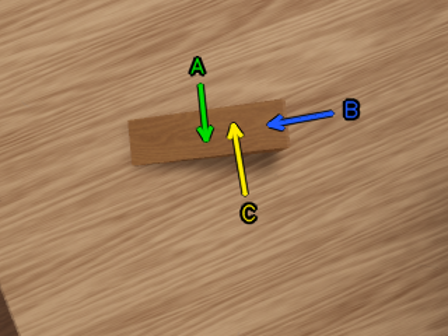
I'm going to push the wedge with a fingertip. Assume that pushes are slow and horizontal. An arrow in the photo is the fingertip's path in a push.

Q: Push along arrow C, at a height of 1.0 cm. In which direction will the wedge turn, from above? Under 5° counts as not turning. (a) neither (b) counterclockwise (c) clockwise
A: b
